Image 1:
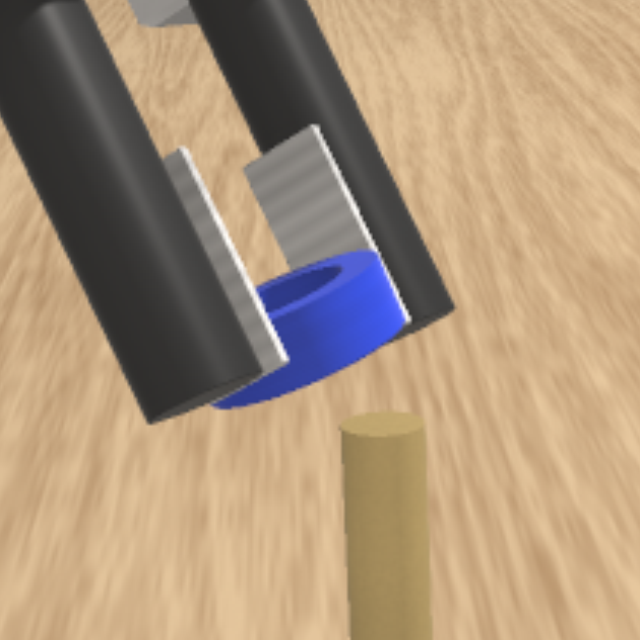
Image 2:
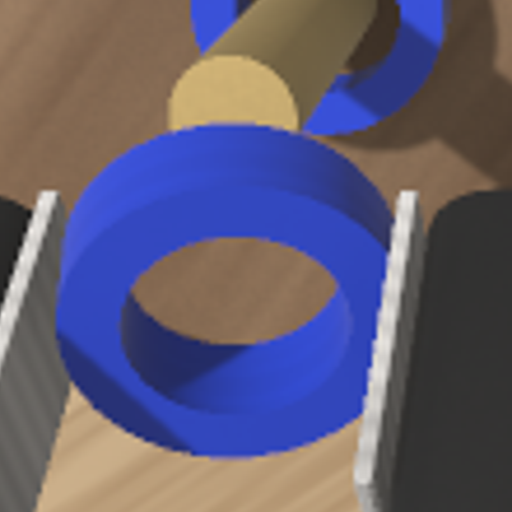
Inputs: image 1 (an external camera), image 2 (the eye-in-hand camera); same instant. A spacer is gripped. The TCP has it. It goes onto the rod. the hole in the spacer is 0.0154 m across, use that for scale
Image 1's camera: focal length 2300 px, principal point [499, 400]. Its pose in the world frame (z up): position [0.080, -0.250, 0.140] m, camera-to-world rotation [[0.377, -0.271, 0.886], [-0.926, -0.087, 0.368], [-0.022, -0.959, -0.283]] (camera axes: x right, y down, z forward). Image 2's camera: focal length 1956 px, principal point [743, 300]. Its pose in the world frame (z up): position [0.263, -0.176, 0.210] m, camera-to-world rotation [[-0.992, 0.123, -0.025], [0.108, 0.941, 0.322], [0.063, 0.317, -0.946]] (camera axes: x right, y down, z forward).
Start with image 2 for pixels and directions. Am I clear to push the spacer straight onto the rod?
No. Tilt the spacer's back end 9° left and 19° toward the top of the picture, pivoting on its leading end. Move the spacer 9 mm toward the top of the picture. Then push it straight on.

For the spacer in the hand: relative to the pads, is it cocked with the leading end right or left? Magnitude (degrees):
Left, 13°

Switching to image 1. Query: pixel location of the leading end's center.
[307, 361]

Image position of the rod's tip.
[382, 423]

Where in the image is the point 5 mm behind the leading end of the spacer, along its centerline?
[289, 320]

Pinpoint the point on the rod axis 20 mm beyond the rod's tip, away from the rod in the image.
[376, 244]

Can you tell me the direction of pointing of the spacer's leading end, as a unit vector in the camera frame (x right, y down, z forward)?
[0.38, 0.89, 0.25]

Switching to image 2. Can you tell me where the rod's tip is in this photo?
[233, 117]

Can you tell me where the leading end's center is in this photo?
[235, 260]

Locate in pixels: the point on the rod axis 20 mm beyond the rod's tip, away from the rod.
[175, 189]

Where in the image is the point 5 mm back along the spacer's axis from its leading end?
[236, 302]

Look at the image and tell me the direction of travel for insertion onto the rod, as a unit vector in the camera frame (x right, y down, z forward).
[-0.06, -0.32, 0.95]

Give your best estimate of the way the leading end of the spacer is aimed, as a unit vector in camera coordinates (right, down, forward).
[-0.22, -0.60, 0.77]

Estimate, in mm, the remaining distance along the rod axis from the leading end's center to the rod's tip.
6 mm

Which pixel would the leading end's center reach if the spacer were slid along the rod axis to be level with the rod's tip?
[250, 236]

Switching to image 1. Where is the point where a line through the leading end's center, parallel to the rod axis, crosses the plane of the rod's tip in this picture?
[310, 415]

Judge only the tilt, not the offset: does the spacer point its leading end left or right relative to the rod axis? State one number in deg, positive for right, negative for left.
21

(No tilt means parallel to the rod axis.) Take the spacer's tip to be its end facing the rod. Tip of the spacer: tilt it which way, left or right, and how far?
21° to the left

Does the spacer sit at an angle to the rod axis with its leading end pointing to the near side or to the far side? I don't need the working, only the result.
Near side

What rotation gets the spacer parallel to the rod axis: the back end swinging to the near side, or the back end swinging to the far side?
Near side
